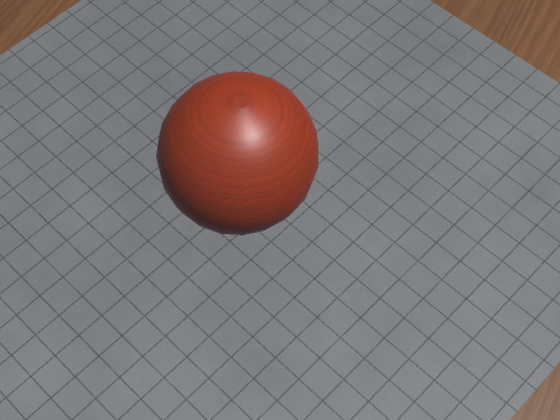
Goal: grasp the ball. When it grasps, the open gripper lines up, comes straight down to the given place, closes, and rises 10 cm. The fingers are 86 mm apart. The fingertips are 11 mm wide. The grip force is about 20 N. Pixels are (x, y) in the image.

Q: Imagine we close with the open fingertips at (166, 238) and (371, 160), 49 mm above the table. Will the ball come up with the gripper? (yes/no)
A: no
